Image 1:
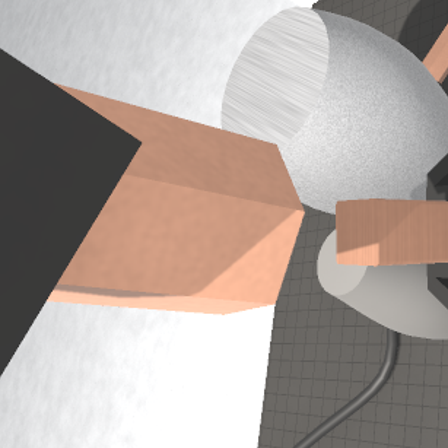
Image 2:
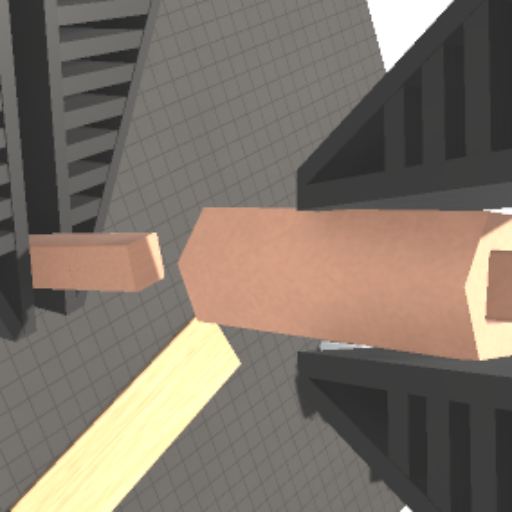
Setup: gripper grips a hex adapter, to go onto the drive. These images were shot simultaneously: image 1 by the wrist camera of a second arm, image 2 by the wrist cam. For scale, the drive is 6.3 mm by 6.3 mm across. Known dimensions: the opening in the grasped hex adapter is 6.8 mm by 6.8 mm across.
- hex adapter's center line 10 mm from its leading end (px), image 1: x=142, y=212
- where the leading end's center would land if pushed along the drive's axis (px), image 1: x=355, y=231

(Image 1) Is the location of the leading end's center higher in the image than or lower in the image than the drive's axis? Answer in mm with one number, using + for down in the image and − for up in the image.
-0.1
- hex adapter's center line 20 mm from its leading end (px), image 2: x=362, y=275
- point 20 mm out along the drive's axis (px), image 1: x=161, y=233
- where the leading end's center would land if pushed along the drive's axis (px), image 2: x=146, y=263

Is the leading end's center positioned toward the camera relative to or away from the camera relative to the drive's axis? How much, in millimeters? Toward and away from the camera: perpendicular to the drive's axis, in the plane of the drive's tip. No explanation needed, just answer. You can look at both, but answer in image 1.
away, 0.2 mm
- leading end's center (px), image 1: x=252, y=231
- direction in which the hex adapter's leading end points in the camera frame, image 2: [-0.72, -0.05, 0.69]

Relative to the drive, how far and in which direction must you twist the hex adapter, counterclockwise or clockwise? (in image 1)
Twist it 19° counterclockwise.

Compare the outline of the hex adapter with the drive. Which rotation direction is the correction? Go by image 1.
Counterclockwise
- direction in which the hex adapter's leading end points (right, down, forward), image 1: [0.75, 0.16, 0.64]
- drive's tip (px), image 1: x=356, y=232
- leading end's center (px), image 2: x=220, y=264

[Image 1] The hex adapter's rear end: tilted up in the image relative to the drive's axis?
yes

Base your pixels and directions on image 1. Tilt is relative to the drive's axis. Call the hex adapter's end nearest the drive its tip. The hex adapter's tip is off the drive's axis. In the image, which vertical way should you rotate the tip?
Up
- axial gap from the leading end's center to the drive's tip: 11.6 mm
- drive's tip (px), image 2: x=146, y=261
